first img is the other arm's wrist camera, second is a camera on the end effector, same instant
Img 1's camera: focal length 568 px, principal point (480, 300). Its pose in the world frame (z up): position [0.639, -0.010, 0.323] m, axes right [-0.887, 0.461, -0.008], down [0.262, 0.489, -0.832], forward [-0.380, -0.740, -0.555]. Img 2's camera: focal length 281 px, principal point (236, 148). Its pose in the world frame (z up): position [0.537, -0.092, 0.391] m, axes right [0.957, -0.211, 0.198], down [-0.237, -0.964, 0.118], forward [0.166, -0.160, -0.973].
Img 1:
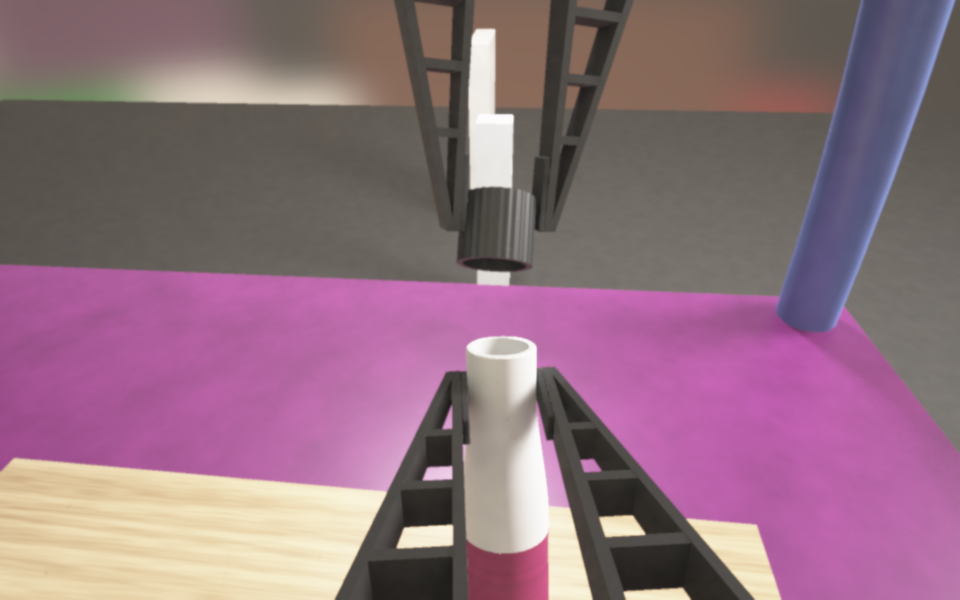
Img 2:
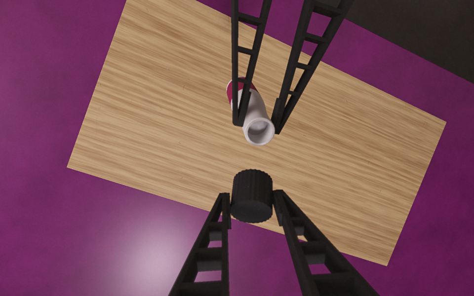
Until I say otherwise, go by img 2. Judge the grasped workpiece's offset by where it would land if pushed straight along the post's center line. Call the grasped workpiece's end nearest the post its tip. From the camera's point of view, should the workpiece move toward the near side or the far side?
Toward the near side.
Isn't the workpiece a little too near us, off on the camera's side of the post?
No
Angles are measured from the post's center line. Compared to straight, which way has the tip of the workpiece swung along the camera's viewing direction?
Toward the camera
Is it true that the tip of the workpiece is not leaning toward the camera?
No
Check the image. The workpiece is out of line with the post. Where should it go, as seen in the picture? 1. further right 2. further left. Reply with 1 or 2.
1
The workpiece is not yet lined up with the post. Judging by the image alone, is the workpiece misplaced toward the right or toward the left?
Toward the left
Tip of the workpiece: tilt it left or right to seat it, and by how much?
Left by 17°
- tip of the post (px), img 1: (500, 346)
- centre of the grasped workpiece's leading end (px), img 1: (494, 265)
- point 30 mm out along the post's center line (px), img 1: (498, 232)
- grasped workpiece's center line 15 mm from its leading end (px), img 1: (497, 216)
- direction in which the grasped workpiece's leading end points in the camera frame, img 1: [-0.06, 0.99, -0.14]
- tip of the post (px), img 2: (259, 132)
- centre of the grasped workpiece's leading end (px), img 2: (252, 181)
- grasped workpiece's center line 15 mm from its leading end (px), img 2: (251, 203)
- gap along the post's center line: 0.018 m
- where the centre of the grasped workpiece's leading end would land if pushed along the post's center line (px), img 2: (248, 165)
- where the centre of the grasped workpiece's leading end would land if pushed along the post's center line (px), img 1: (495, 322)
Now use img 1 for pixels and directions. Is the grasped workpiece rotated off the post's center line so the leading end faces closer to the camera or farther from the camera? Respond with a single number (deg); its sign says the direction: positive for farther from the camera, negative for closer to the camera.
-21
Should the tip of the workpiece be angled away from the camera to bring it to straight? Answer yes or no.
yes
